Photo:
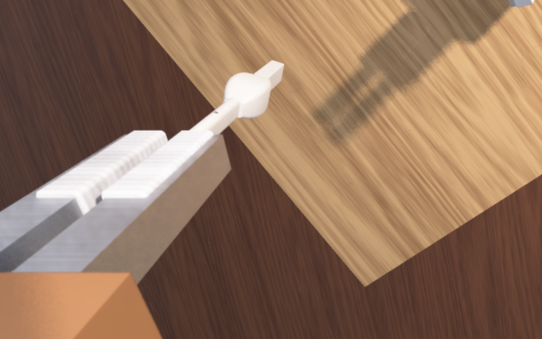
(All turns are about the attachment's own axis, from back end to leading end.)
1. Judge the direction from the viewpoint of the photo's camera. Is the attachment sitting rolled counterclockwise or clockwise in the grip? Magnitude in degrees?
clockwise, 19 deg
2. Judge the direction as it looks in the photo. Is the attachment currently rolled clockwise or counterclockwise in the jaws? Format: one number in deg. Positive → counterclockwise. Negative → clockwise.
-19
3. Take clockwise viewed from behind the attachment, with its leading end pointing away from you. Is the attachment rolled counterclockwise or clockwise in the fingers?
clockwise
